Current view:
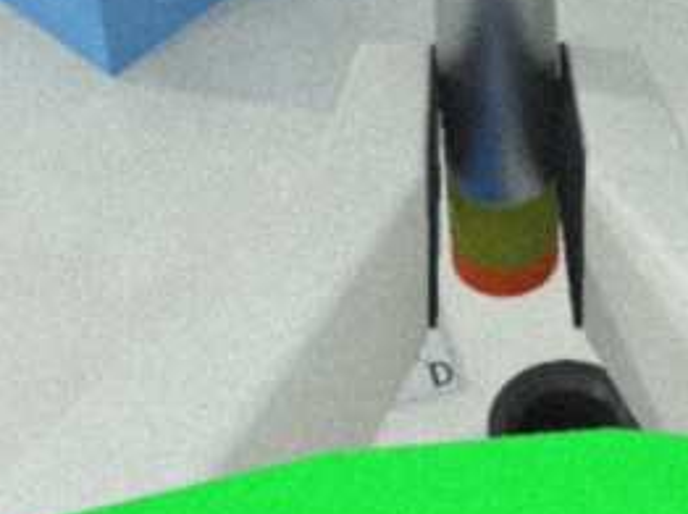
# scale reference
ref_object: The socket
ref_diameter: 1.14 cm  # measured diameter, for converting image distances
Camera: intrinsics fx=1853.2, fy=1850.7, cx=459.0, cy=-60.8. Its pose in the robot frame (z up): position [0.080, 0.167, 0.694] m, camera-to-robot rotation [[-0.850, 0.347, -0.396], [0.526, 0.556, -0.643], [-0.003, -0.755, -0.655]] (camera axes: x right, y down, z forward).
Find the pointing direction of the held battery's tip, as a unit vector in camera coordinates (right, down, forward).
[0.04, 0.75, 0.65]
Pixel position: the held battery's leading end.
[505, 257]
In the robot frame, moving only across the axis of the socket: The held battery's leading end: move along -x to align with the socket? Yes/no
yes
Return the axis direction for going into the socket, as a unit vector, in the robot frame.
[0.00, 0.00, -1.00]
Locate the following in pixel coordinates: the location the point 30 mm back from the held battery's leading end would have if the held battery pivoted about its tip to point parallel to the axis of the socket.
[509, 34]
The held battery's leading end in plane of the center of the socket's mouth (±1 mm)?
no
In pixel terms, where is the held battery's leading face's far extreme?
[507, 217]
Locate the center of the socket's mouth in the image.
[569, 427]
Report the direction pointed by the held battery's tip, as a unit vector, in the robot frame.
[-0.03, 0.02, -1.00]
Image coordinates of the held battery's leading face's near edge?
[502, 298]
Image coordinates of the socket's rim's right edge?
[623, 430]
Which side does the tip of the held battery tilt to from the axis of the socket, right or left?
right
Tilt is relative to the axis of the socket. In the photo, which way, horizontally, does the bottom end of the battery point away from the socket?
Right
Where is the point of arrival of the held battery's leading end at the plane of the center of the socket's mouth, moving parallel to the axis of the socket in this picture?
[502, 418]
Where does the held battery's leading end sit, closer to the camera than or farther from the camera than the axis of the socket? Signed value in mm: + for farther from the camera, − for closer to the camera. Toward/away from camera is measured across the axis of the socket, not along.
0.7
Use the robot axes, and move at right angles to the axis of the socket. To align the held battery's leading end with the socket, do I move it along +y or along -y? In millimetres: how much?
+y, 4.8 mm
